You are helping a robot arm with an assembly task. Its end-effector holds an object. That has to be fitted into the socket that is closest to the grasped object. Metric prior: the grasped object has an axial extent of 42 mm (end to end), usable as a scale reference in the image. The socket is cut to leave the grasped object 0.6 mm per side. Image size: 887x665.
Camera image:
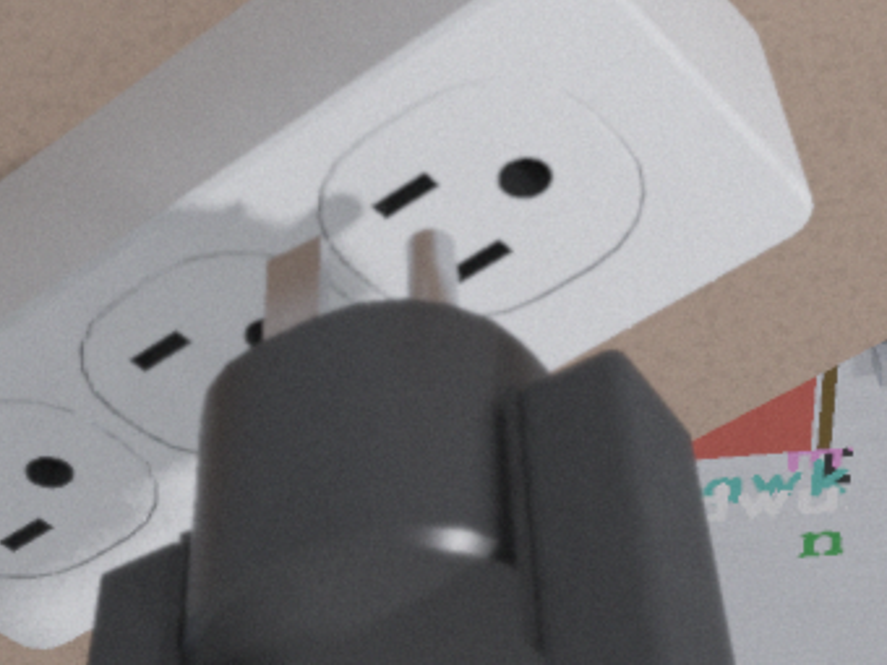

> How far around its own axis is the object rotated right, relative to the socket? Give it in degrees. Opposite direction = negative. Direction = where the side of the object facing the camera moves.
6.7
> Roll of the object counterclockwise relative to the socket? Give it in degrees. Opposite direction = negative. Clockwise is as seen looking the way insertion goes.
-6.7
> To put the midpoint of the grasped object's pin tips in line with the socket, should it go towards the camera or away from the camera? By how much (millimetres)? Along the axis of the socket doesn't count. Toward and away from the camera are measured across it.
Away, 5.7 mm
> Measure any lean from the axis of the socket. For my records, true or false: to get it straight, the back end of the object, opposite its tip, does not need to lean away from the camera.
True
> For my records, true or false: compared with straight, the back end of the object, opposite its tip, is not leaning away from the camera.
False
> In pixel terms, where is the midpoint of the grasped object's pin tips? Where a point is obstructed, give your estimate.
(378, 266)
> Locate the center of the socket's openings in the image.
(480, 205)
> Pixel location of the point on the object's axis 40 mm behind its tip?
(388, 635)
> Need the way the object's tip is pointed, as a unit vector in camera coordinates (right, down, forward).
[-0.02, -0.63, 0.77]
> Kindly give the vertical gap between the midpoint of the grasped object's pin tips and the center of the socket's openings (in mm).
13.9 mm
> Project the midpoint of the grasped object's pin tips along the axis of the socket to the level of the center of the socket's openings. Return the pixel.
(376, 171)
